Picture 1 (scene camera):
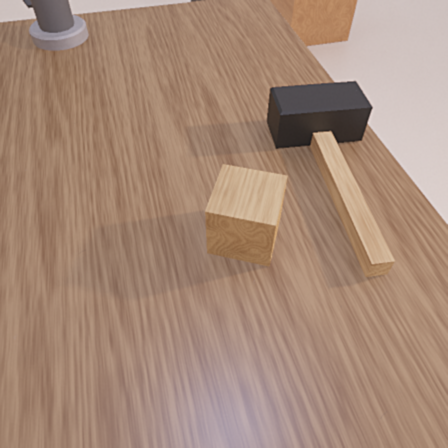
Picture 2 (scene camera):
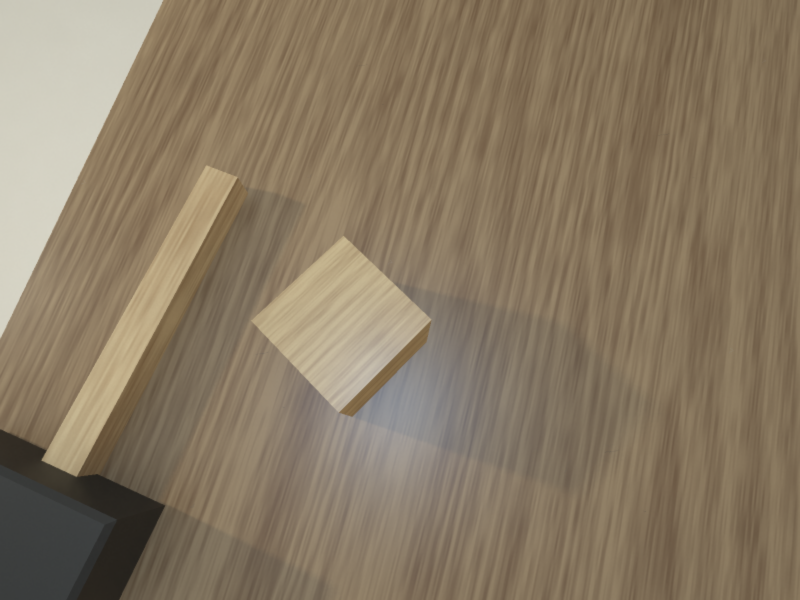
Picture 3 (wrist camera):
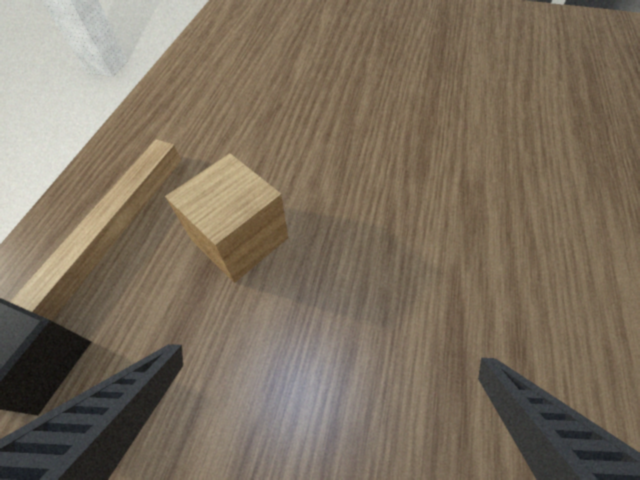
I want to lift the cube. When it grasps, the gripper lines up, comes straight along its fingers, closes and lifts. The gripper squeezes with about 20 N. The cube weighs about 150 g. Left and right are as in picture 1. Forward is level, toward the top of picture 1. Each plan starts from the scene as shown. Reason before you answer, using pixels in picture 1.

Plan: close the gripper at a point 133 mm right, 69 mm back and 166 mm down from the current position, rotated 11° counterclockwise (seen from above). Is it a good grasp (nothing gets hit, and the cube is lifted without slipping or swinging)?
Open fingertips: [207, 216] and [260, 186]
Their height above the table: 24 mm
Way in: clear.
The fingers overlap it by 26 mm from their tips.
They meet a corner or a slope.
That's too steep for friction to hold.
Answer: No.

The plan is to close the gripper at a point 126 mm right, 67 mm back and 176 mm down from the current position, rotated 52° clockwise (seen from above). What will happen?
Open fingertips: [198, 195] and [258, 216]
Their height above the table: 14 mm
Way in: a finger hits the cube at [268, 194].
Answer: A finger hits the cube on the way in.
